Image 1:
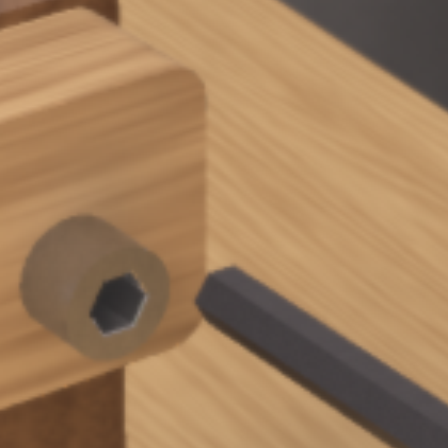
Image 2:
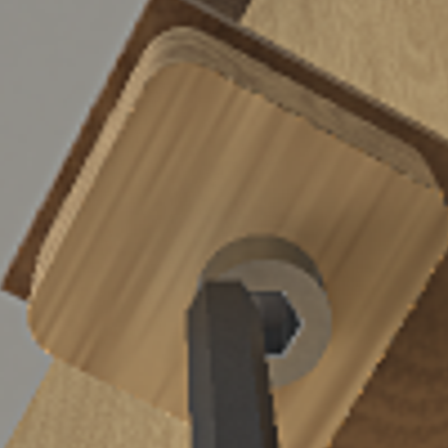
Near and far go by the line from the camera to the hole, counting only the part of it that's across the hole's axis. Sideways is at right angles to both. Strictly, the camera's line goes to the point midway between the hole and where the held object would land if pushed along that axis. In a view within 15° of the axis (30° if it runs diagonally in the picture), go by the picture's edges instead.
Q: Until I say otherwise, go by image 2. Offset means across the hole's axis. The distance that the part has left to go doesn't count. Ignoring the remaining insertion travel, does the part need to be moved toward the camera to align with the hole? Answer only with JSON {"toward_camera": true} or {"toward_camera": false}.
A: {"toward_camera": false}

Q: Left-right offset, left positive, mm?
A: 3.6 mm
